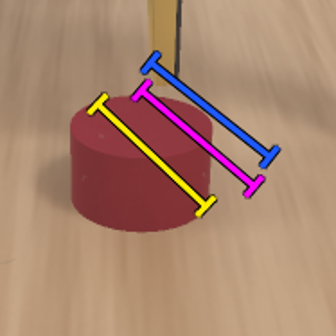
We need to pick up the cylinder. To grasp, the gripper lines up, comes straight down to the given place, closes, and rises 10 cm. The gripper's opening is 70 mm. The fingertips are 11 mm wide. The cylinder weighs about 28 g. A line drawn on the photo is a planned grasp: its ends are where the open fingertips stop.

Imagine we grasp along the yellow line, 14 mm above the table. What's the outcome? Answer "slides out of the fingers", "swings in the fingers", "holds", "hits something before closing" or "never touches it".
holds
